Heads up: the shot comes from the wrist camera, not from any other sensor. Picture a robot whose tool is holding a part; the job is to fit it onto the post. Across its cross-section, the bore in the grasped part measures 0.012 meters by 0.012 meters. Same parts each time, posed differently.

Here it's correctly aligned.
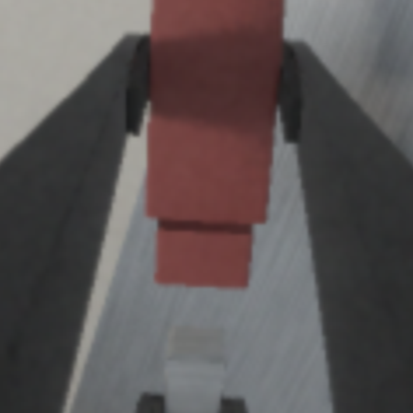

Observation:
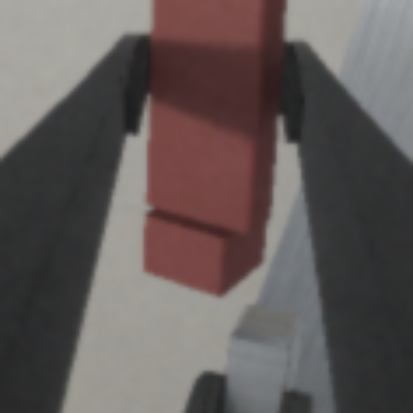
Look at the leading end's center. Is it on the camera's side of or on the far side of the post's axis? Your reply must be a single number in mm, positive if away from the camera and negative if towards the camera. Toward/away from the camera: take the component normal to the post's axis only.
3
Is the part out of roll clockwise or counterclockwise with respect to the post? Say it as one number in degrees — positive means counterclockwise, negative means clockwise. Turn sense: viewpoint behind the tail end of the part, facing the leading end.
-11
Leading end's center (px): (204, 267)

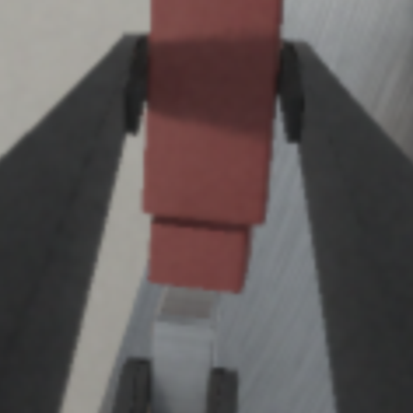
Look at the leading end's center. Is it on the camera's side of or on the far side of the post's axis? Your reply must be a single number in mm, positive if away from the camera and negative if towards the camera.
-1
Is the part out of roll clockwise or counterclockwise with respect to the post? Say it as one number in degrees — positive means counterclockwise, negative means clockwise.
-1
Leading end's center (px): (201, 268)

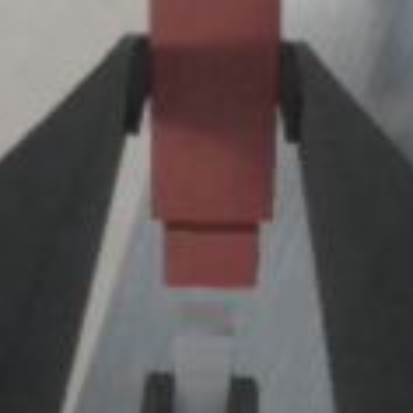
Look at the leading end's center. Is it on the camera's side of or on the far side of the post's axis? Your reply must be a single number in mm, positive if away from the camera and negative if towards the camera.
-2
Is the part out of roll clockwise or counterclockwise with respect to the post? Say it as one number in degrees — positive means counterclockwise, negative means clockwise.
0
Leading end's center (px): (210, 264)

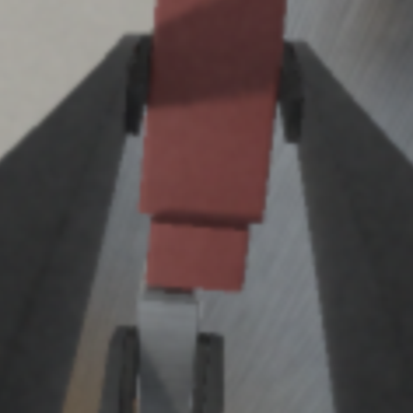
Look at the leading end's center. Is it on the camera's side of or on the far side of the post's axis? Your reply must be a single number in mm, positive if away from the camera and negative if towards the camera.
-4
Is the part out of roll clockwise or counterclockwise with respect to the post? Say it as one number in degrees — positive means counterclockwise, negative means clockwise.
2
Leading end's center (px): (195, 269)

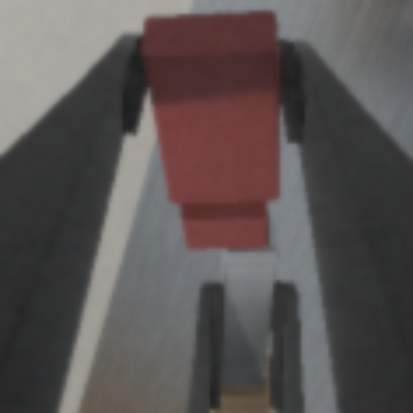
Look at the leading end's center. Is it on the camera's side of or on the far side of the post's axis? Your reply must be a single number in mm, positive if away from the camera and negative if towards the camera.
-6
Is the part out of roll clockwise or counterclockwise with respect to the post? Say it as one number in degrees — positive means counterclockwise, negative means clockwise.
-1
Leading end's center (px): (227, 214)

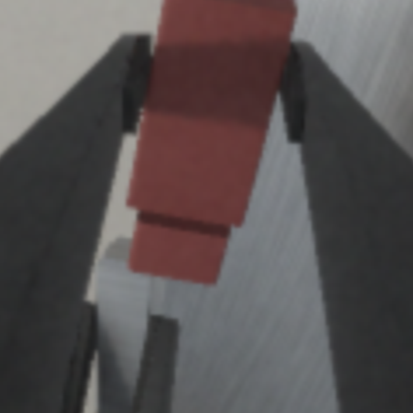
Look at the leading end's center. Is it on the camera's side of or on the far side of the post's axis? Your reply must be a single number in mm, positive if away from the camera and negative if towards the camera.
-8
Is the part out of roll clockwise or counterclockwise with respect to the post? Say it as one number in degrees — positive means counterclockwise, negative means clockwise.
12
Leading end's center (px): (174, 252)

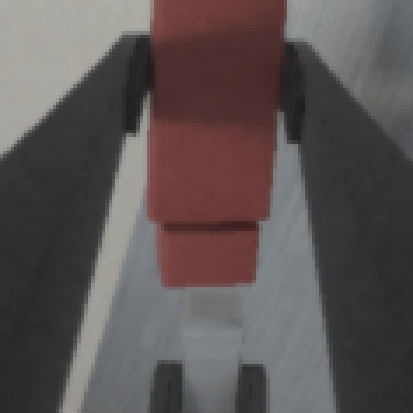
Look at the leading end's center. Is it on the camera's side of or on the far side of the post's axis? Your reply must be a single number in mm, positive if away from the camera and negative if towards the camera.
-1
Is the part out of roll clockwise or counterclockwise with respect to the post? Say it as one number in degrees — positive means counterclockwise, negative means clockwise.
9
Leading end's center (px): (203, 263)
